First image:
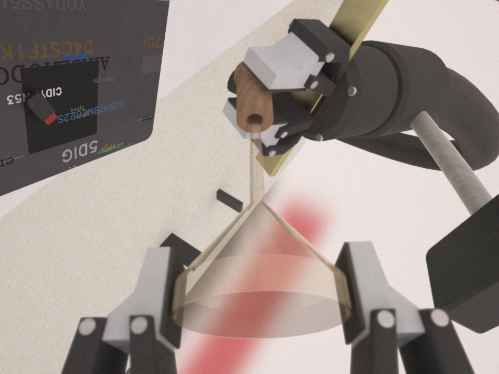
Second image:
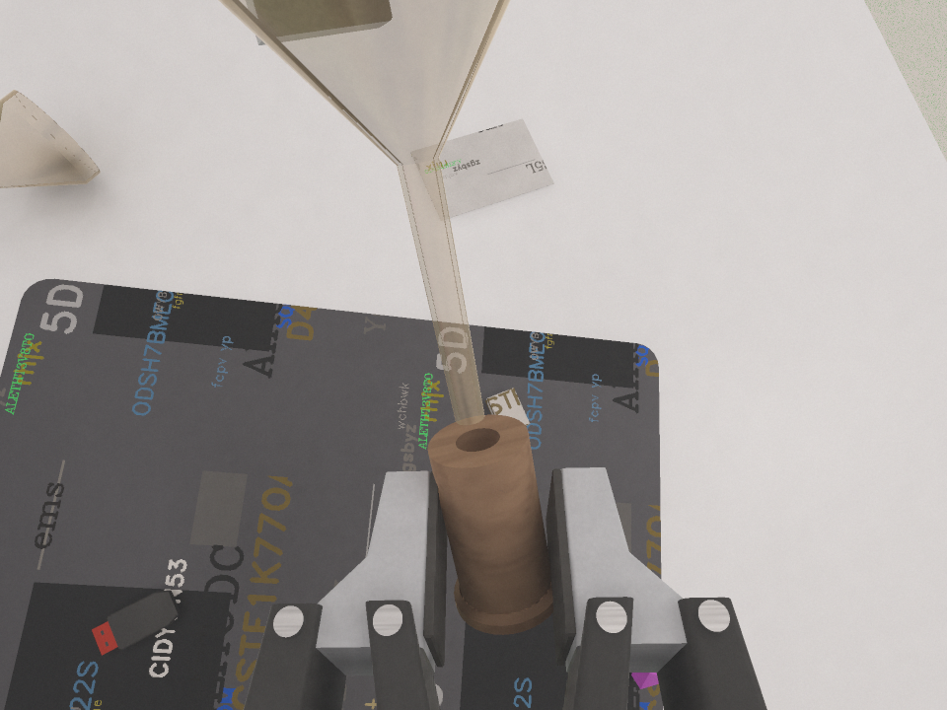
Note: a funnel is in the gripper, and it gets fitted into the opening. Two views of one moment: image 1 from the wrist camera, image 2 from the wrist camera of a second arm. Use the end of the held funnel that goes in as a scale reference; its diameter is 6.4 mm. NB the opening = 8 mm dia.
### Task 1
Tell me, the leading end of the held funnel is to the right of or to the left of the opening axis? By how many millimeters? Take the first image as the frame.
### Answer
0.0 mm
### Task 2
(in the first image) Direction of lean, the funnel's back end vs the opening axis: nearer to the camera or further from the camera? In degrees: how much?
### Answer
0.0°
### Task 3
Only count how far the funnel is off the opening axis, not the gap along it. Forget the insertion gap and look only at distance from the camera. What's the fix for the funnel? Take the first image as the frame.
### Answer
Move it toward the camera.
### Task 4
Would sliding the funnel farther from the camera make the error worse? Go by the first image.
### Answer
Yes
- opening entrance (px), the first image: [254, 119]
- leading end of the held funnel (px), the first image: [255, 127]
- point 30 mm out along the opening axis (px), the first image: [256, 168]
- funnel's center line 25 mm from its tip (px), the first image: [256, 168]
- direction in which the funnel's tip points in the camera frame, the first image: [-0.01, -0.81, 0.58]
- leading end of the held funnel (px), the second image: [470, 418]
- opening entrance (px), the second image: [477, 439]
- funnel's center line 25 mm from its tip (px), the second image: [442, 280]
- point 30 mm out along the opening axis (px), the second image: [445, 276]
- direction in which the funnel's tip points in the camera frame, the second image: [0.18, 0.91, 0.37]
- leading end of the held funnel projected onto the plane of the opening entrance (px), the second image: [474, 440]
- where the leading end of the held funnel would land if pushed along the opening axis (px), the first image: [254, 120]
